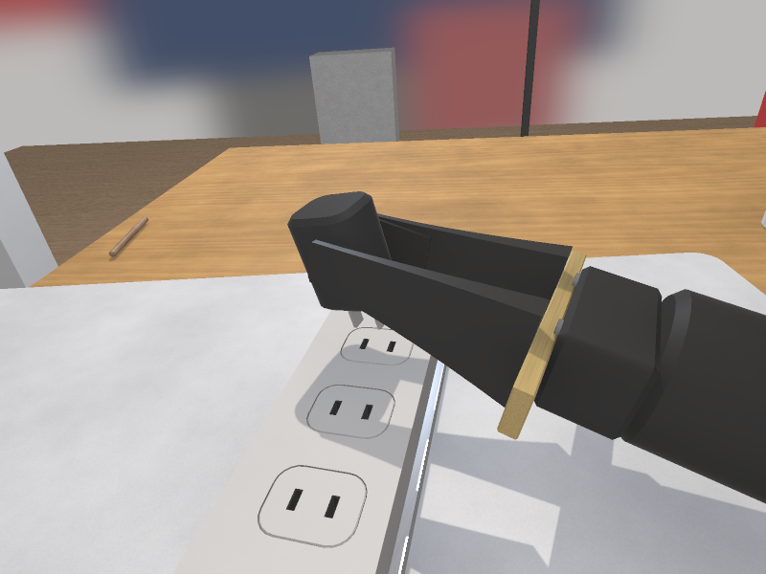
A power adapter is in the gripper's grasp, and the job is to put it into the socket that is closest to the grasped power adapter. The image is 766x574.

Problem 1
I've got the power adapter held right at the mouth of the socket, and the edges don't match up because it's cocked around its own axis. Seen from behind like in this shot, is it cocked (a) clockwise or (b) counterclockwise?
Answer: a

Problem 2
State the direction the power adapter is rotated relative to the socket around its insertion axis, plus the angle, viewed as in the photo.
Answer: clockwise, 14°

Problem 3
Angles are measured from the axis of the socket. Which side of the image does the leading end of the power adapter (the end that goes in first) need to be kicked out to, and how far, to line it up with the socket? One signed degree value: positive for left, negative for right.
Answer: 12°

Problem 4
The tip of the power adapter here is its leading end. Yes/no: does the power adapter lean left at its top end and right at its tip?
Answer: yes

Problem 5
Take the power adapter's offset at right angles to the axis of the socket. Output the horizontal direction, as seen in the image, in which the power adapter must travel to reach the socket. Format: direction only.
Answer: right

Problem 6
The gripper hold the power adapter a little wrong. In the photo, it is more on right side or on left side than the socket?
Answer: Left side

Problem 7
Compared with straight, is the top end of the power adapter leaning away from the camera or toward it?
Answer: Away

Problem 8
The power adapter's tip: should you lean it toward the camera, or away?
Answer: away

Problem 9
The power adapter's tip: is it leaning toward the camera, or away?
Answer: toward
